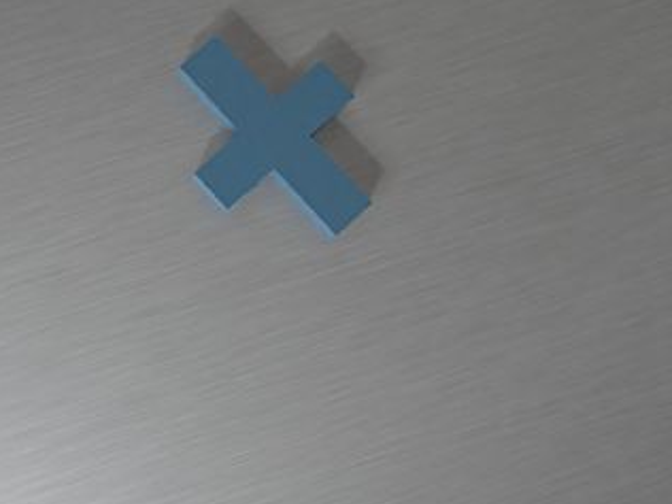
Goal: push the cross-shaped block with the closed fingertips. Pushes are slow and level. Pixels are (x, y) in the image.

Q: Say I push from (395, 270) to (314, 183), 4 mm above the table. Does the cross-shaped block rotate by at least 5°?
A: No
